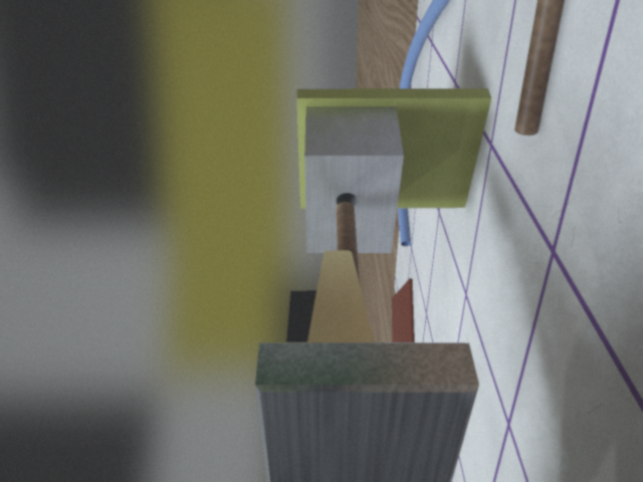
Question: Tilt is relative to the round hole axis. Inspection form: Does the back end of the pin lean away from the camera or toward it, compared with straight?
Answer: The back end leans 6.5° toward the camera.
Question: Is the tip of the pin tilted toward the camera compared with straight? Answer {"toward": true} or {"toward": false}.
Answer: {"toward": false}
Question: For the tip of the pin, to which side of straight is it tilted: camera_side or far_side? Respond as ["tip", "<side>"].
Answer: ["tip", "far_side"]
